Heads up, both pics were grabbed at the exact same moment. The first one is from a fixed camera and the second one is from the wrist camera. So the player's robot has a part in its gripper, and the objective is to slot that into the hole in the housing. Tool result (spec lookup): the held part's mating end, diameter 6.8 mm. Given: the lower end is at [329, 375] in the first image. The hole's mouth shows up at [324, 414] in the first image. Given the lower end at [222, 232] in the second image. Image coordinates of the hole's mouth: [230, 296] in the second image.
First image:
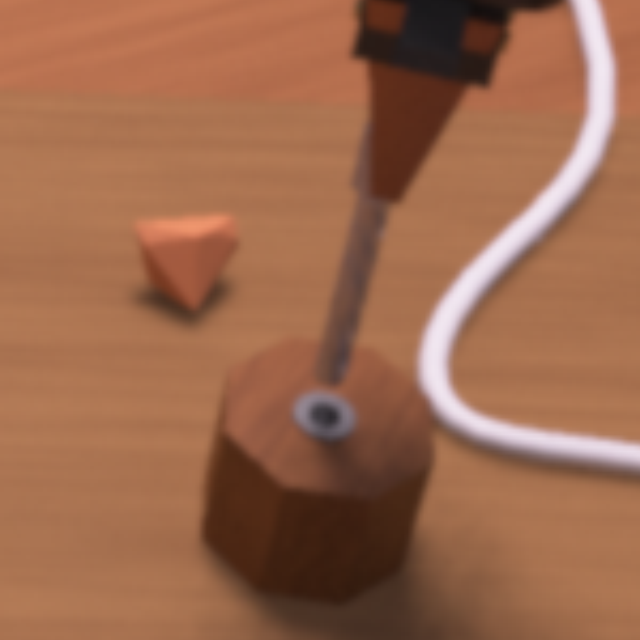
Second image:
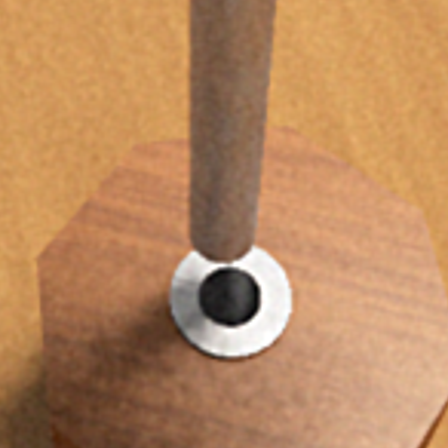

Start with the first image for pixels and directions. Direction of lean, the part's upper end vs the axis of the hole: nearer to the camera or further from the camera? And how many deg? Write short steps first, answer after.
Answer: If it were straight, the part would be seen about 45° from end-on
It's seen about 44° from end-on
Its upper end leans 45 - 44 = 1° nearer to the camera, so its lower end points further from the camera
So: 1° nearer
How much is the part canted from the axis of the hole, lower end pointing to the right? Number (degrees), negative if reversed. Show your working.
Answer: Lower end at [329, 375]
50 mm back along its center line: [372, 207]
If it were straight, that would be at [373, 204]
The difference has a component of 0.1 px to the right
At about 5.14 px/mm, that's 0.1 / 5.14 = 0.0 mm
Its upper end leans asin(0.0 / 50) = 0° that way
So: 0
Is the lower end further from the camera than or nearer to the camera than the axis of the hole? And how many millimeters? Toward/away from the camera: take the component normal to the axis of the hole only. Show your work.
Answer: The first image: lower end at [329, 375], hole at [324, 414]
The second image: lower end at [222, 232], hole at [230, 296]
Let g be the gap along the axis, d the offset away from the first image's camera, and s the offset to the right in the first image
s ≈ -1.1 mm
In the first image it looks 8.3 mm out along the axis: 0.7 g + 0.72 d = 8.3
In the second image it looks -1.5 mm across the axis (right is positive): 0.99 d + 0.11 s = -1.5
Solving: g = 13.3 mm, d = -1.4 mm
So: 1.4 mm nearer
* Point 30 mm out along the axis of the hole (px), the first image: [350, 317]
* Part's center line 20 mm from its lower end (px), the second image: [226, 133]
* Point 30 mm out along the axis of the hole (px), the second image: [244, 162]
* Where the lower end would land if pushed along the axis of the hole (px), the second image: [217, 286]
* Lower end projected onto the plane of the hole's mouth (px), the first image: [318, 417]
